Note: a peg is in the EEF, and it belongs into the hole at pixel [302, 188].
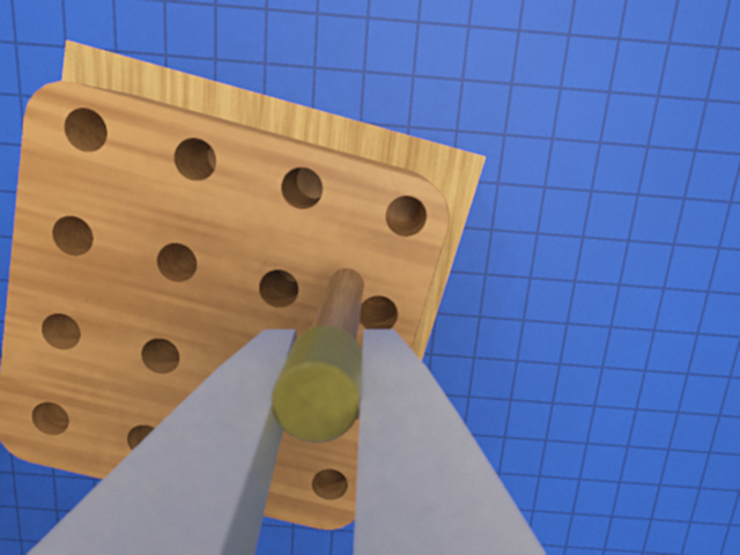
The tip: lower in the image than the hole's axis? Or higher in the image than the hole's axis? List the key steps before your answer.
Tip at (346, 285), hole at (302, 188)
Gap along the axis ≈ 12.4 mm
Pushed straight in, it lands at (349, 272)
Its miss has a component of 84.5 px down in the image
Scale that way ≈ 3.72 px/mm
Offset = 84.5 / 3.72 = 22.7 mm
Answer: Lower
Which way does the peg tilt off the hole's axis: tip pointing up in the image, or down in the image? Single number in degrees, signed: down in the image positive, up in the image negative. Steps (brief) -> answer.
Tip at (346, 285)
50 mm back along its center line: (323, 371)
If it were straight, that would be at (327, 373)
The difference has a component of 2.0 px up in the image
At about 6.0 px/mm, that's 2.0 / 6.0 = 0.3 mm
Its back end leans asin(0.3 / 50) = 0° that way
Answer: 0
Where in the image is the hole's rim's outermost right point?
(323, 188)
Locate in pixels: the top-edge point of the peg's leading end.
(346, 268)
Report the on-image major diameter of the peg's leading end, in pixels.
35 px
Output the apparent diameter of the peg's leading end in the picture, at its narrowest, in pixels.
34 px
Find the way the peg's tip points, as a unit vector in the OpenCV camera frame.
[0.02, -0.24, 0.97]
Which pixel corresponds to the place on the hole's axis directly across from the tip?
(294, 192)
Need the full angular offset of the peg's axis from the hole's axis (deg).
1 degree
